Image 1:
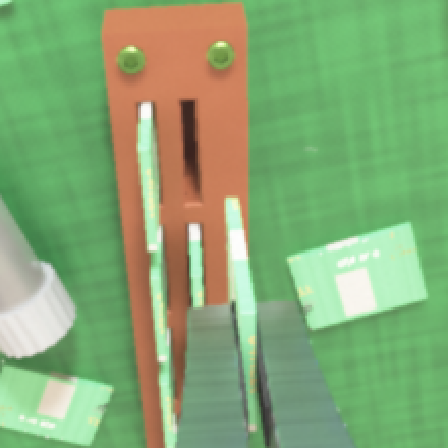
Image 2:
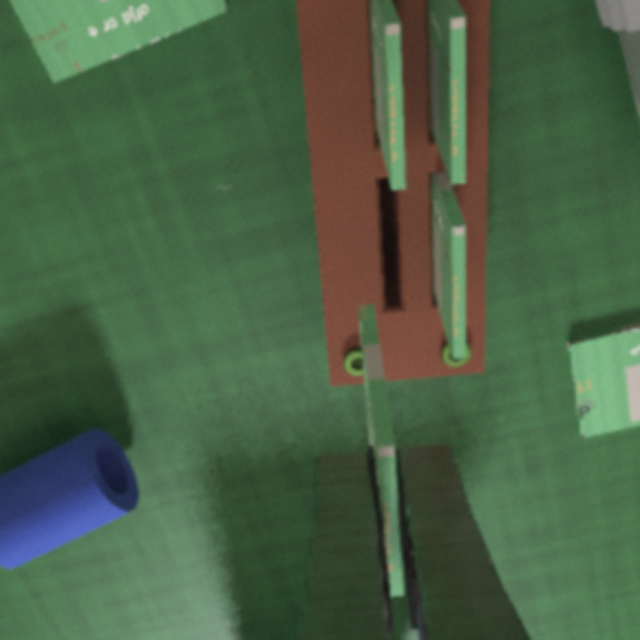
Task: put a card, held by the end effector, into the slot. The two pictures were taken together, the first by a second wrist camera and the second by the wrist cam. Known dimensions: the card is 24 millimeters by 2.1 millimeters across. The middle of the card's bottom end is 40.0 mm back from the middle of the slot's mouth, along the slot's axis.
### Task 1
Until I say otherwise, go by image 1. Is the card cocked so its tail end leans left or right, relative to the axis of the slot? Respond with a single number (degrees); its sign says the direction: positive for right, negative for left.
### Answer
1
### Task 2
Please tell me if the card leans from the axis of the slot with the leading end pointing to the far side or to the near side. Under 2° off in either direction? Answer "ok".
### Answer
ok
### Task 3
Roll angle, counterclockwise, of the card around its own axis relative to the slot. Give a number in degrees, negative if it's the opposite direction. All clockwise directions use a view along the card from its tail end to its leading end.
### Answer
1
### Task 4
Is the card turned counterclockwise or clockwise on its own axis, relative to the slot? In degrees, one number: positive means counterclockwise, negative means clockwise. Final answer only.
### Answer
1
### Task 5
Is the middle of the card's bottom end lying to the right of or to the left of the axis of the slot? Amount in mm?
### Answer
6.8 mm right
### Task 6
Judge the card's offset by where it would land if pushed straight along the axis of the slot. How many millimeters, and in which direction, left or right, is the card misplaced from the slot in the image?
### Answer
6.8 mm, right
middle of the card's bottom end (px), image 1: (233, 255)
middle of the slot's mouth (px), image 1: (190, 154)
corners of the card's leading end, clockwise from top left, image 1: (225, 198), (237, 197), (240, 307), (229, 308)
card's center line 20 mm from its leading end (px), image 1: (242, 325)
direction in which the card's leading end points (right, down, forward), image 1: [-0.03, -0.59, 0.81]
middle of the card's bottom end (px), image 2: (371, 376)
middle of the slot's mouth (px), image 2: (391, 246)
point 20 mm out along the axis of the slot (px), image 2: (403, 302)
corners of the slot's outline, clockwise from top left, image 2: (378, 179), (397, 177), (402, 308), (385, 309)
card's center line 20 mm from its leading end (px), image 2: (382, 463)
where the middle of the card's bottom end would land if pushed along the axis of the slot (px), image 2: (352, 251)
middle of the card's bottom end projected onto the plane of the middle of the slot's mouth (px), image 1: (221, 152)
